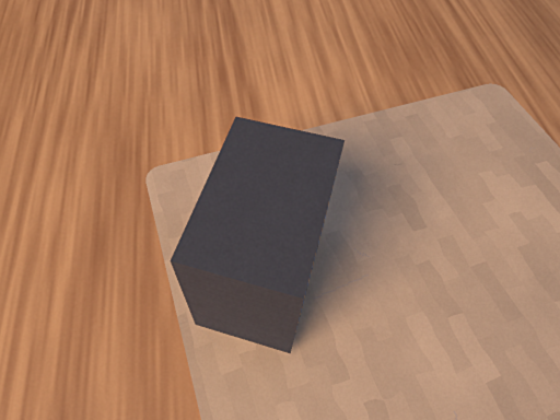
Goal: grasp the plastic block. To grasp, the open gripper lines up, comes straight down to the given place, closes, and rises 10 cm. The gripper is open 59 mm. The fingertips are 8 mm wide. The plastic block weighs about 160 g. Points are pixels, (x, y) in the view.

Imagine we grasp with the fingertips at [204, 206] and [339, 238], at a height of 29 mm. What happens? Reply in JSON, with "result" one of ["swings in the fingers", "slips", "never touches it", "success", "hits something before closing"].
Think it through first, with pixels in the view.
Way in: clear.
The fingers overlap it by 34 mm from their tips.
Width at the pads: 43 mm
Once gripped, the pads press on it head-on.
Weight: about 160 g
Center of mass: [264, 239], 10 mm horizontally from the middle of where it's gripped
The pads can hold that.
Answer: {"result": "success"}
